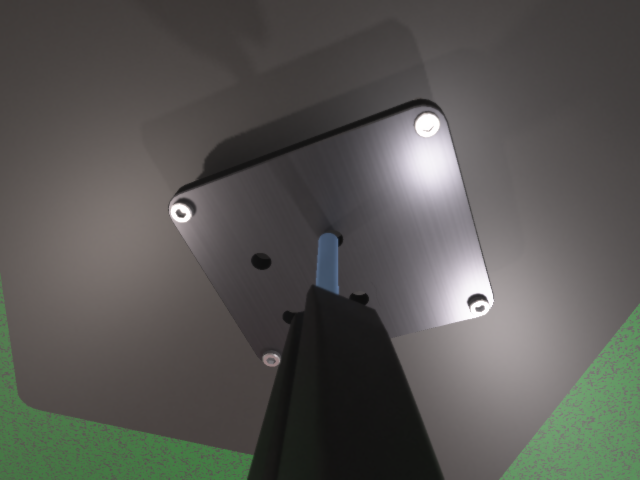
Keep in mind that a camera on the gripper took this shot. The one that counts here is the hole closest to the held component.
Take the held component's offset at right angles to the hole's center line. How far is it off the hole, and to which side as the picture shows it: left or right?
1.2 mm to the left

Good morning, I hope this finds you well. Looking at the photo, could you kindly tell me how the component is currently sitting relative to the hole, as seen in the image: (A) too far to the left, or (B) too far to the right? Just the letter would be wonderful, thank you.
A

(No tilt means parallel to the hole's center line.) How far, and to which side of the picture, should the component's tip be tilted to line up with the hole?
2° to the right
